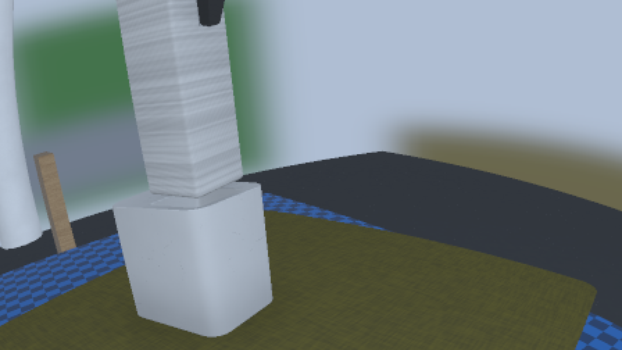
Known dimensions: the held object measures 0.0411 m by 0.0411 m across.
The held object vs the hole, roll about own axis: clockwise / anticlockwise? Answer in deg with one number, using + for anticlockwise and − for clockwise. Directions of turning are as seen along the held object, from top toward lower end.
0
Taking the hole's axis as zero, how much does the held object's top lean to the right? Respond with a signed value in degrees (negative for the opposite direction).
-1
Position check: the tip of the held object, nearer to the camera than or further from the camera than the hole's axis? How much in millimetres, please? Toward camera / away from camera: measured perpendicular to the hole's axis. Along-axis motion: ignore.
Can't tell exactly from this view: somewhere between 8 mm nearer and 9 mm further. I'd look again from closer, or from another side.
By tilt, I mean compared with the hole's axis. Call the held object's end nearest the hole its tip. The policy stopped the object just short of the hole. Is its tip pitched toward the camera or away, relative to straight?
Its tip is pitched away from the camera.
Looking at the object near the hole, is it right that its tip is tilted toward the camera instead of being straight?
No
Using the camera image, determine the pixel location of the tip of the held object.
[196, 185]
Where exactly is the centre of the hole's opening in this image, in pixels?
[196, 196]
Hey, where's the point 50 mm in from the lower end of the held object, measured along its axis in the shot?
[183, 103]
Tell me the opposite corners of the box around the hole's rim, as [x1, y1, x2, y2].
[147, 186, 245, 207]
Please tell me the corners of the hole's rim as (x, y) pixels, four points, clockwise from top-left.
[147, 205], [195, 186], [245, 188], [197, 207]
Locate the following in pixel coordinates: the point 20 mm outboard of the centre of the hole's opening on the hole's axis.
[191, 164]
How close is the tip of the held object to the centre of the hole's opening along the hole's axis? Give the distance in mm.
8 mm
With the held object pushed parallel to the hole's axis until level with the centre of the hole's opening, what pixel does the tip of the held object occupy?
[198, 197]
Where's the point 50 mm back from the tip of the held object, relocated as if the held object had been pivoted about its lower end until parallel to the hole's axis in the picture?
[184, 102]
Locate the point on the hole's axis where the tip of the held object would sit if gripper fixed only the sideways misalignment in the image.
[194, 184]
